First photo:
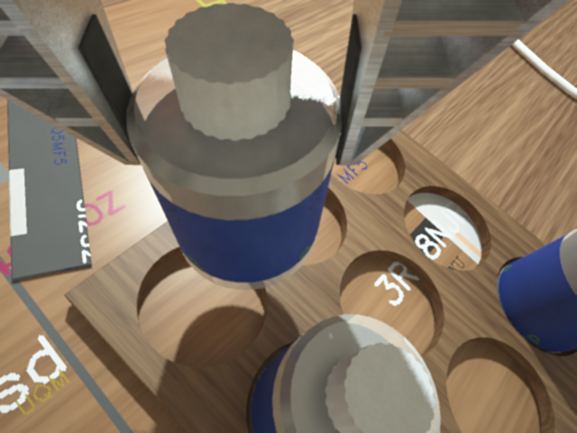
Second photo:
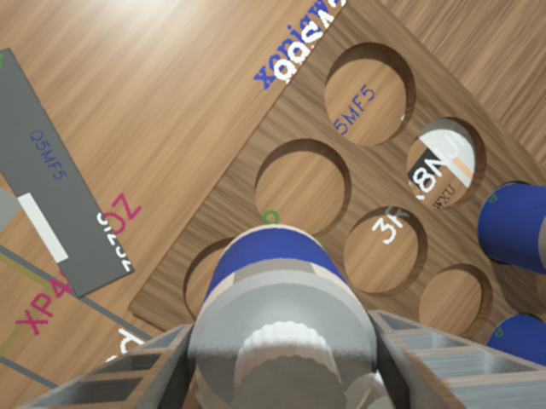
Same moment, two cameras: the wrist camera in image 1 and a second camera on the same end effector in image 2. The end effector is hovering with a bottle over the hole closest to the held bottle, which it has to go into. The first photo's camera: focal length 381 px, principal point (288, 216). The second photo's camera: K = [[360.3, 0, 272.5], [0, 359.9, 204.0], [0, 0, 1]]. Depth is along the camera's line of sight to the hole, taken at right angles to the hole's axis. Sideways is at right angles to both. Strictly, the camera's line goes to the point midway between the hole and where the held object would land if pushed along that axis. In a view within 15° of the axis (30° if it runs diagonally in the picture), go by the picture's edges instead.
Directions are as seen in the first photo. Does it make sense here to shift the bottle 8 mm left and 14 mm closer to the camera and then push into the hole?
No. Tilt the bottle's tail end 11° right, pivoting on its leading end. Then make that move, and slide it straight in.
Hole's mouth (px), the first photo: (204, 299)
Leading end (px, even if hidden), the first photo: (248, 226)
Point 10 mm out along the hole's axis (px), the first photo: (206, 289)
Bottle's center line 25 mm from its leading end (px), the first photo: (243, 176)
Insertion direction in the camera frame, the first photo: [-0.24, 0.49, 0.84]
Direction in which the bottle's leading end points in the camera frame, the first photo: [-0.04, 0.50, 0.86]
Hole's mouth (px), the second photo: (236, 287)
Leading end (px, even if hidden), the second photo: (274, 281)
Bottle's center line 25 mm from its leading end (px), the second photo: (278, 314)
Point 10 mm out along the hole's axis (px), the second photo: (239, 296)
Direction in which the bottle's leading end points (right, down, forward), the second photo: [-0.04, -0.15, 0.99]
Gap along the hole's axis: 32 mm
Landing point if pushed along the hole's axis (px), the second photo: (255, 255)
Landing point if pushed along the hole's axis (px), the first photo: (235, 268)
